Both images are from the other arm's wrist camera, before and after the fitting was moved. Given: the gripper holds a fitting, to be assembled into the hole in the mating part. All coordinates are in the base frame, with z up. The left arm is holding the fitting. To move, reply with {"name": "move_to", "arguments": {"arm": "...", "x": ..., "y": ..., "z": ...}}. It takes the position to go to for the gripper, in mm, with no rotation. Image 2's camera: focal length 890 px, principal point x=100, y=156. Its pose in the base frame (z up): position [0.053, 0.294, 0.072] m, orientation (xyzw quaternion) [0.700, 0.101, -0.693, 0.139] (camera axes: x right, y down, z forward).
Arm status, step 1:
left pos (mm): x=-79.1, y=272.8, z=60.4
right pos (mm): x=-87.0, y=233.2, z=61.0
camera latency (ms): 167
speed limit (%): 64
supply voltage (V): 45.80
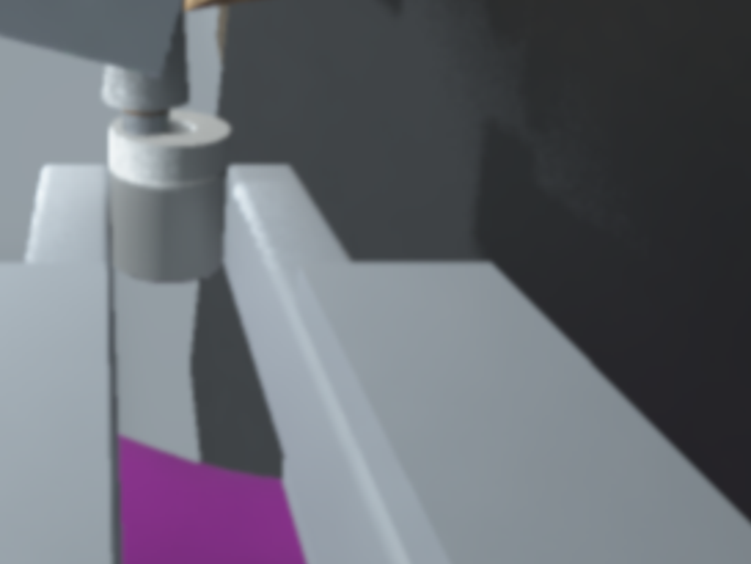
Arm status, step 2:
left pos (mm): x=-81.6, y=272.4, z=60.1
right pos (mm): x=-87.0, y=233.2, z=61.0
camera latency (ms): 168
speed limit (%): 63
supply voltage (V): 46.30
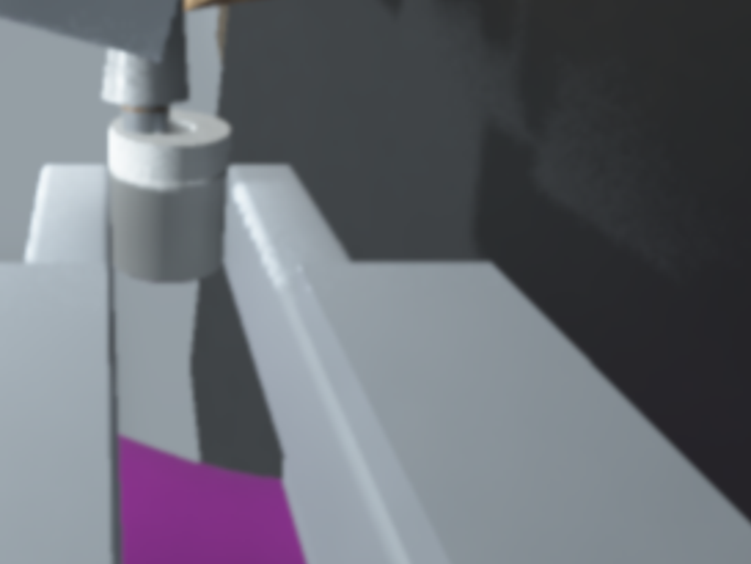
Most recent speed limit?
63%
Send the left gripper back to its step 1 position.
{"name": "move_to", "arguments": {"arm": "left", "x": -79.1, "y": 272.8, "z": 60.4}}
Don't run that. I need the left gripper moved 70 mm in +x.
{"name": "move_to", "arguments": {"arm": "left", "x": -11.6, "y": 272.4, "z": 60.1}}
